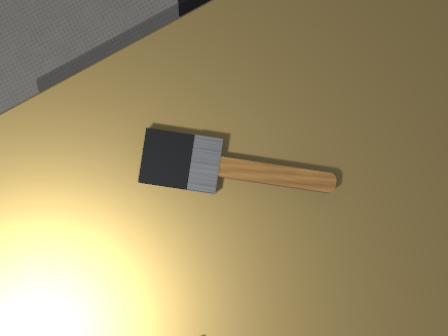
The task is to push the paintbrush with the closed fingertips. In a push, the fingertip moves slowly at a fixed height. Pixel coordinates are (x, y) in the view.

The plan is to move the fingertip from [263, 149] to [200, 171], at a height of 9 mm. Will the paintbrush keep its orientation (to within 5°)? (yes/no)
yes
